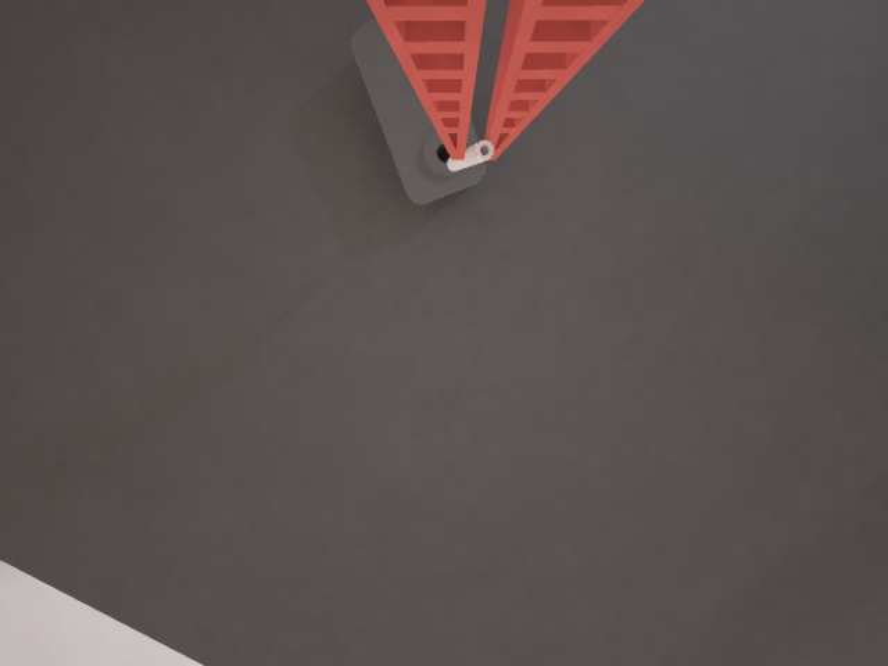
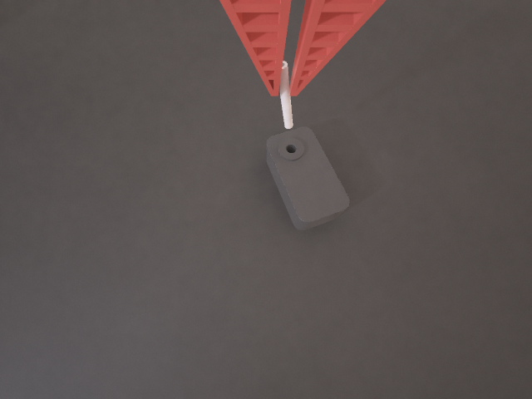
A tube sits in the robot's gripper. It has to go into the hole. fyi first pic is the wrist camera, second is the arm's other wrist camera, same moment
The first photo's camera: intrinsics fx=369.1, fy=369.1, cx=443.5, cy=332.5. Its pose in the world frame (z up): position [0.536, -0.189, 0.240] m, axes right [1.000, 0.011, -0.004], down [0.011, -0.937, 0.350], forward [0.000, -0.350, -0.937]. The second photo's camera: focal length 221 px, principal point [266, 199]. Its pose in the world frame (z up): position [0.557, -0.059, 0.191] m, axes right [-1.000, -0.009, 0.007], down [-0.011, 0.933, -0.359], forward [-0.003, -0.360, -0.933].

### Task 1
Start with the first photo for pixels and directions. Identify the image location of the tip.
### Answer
[453, 163]

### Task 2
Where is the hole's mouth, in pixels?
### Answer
[445, 152]

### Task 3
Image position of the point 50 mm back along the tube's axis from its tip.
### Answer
[483, 151]

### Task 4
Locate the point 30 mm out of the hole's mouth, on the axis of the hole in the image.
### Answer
[445, 145]

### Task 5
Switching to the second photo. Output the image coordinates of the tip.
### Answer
[288, 125]

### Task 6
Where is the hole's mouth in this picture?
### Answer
[291, 148]

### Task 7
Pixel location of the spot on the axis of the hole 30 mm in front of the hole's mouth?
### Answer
[296, 124]

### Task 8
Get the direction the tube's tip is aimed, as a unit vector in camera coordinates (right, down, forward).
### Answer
[0.17, 0.35, 0.92]

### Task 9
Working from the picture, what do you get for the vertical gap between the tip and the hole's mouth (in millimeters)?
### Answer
21.1 mm

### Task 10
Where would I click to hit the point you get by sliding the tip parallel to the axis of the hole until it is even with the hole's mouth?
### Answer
[286, 141]

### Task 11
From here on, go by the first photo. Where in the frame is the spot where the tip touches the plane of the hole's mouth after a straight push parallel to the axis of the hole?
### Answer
[453, 167]

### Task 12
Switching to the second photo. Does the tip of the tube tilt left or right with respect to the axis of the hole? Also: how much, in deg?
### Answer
Right, 9.9°

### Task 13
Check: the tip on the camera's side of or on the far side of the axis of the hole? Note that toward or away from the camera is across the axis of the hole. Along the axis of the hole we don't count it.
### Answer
Far side

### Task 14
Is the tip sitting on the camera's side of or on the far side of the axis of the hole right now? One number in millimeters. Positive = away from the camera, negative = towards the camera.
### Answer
5.8

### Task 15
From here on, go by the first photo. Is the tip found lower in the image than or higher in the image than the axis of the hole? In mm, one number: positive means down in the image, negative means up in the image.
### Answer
6.7

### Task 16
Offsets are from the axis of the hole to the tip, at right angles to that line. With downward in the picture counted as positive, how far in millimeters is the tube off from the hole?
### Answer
+6.7 mm
